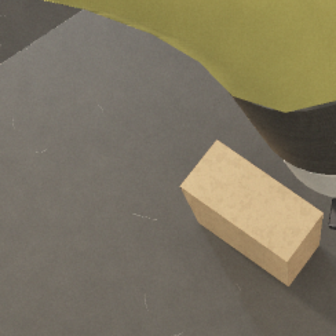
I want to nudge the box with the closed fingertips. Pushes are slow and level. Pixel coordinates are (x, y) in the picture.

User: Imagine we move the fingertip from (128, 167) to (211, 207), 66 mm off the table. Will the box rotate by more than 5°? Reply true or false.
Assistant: true
